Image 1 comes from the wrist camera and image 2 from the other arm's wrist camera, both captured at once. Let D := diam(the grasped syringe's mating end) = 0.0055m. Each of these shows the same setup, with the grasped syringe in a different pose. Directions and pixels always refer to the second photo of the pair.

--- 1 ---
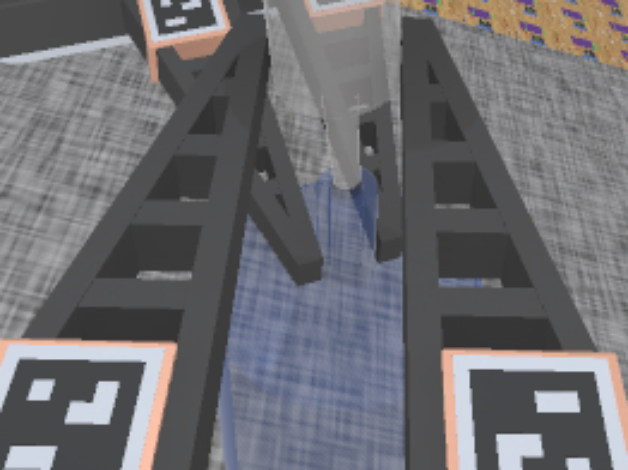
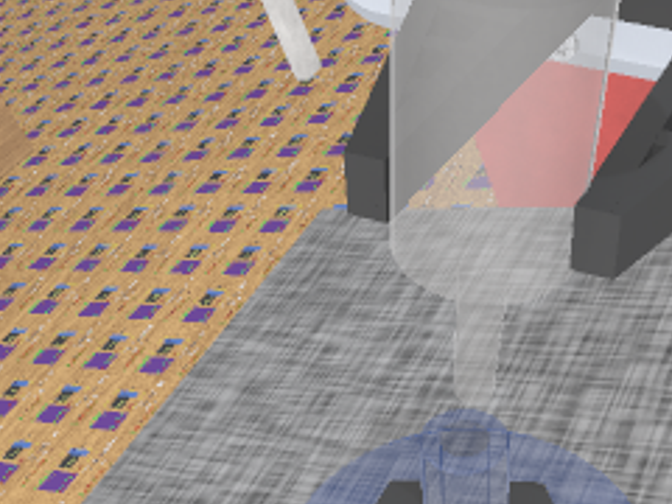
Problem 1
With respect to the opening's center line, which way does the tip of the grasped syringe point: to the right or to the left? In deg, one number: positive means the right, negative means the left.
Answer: -4
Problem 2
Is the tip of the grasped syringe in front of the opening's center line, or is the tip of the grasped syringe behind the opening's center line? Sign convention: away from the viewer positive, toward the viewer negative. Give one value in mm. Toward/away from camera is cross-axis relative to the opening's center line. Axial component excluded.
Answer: 3.0
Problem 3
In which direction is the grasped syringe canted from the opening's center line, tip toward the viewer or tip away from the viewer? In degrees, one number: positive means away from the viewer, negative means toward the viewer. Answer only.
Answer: 2

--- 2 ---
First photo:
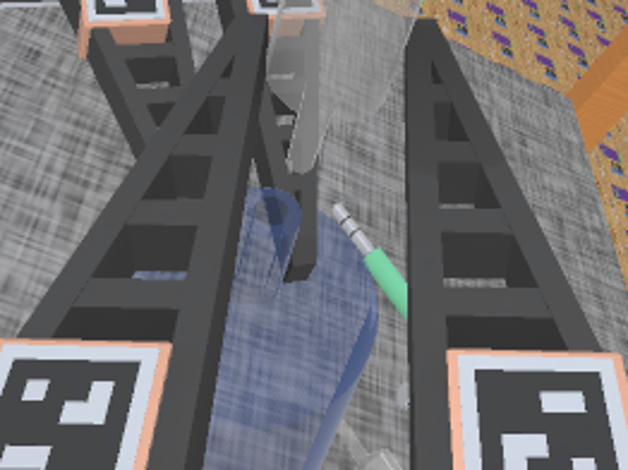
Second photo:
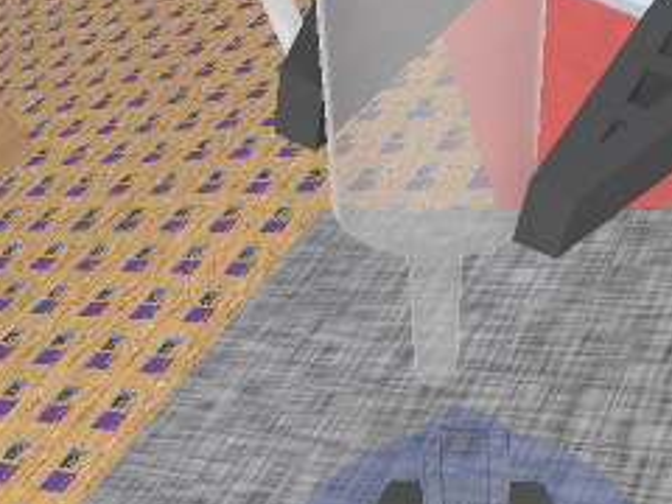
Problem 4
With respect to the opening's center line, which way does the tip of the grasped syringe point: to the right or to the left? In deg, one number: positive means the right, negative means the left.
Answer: -1
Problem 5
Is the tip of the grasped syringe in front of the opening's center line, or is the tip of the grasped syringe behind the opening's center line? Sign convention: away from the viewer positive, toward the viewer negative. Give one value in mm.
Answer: -0.5
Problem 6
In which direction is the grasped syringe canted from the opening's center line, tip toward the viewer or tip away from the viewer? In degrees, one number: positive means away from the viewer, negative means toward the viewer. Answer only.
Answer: -3

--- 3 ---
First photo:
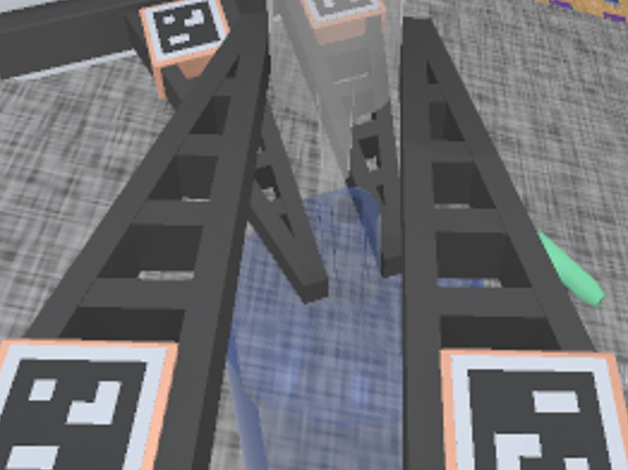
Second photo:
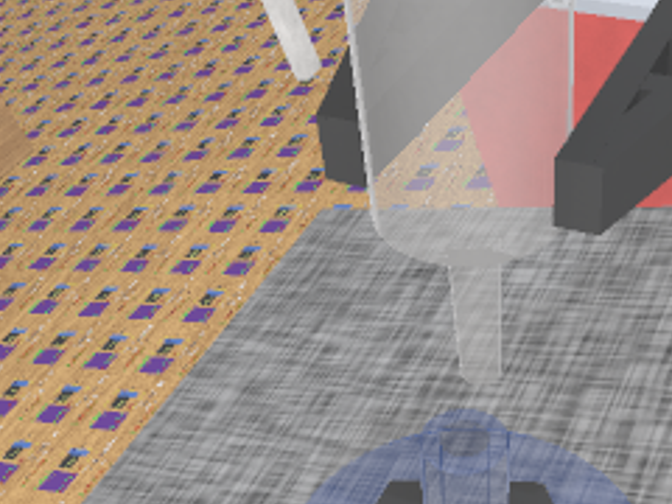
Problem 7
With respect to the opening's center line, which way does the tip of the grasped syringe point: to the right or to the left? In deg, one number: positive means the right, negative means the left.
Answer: 2
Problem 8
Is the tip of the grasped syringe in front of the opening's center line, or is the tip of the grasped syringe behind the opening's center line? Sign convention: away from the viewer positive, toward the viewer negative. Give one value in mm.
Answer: 0.2
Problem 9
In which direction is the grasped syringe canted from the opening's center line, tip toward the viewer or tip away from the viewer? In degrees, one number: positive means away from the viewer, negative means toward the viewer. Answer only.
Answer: -1
